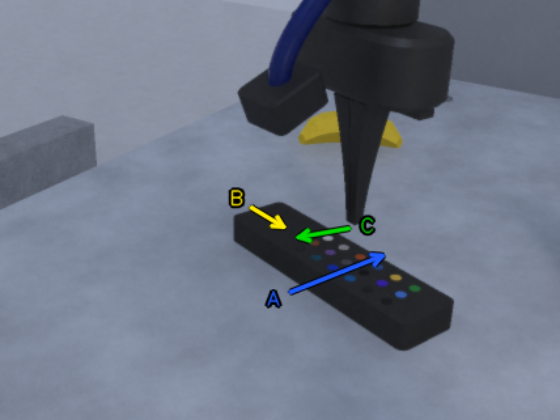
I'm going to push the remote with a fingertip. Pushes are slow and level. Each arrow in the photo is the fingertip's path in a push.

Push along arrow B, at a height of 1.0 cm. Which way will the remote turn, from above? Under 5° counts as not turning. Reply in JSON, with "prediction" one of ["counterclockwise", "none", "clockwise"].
{"prediction": "none"}
